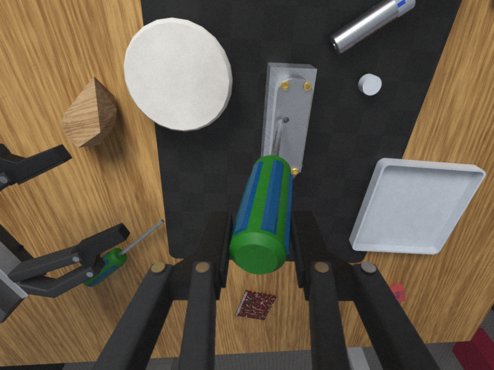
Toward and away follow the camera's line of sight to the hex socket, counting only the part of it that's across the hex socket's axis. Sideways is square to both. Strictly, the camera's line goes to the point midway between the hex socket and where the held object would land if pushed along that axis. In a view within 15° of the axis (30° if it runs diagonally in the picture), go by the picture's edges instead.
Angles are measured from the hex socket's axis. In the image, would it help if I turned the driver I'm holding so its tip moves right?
No
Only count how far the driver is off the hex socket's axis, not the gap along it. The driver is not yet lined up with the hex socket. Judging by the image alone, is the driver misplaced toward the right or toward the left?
Toward the left
